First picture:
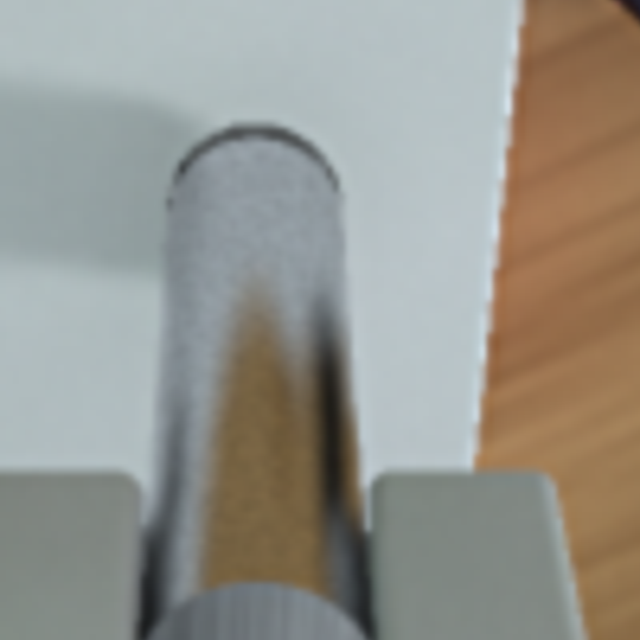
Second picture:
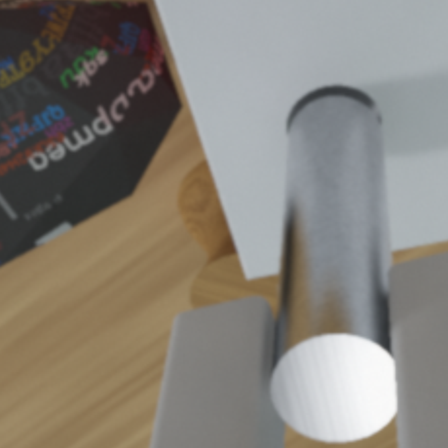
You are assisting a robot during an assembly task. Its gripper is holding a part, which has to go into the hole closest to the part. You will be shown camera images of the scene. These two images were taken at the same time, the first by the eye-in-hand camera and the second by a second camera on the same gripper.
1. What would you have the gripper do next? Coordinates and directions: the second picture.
Tilt the part's tail end 3° right and 14° away from the camera, pivoting on its tip. Then push it straight in.
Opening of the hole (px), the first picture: x=255, y=212
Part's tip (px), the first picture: x=254, y=221
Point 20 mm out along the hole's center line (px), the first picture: x=246, y=268
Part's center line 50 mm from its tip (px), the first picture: x=255, y=603
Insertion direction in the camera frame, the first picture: [0.02, -0.35, 0.94]
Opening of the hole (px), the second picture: x=334, y=124
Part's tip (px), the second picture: x=335, y=140
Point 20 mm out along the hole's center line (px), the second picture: x=348, y=222
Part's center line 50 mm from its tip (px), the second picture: x=336, y=346
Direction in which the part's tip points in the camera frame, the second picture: [-0.01, -0.57, 0.82]
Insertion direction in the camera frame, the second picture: [-0.10, -0.74, 0.67]
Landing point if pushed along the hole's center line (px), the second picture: x=333, y=125
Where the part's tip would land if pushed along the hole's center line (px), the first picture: x=256, y=212
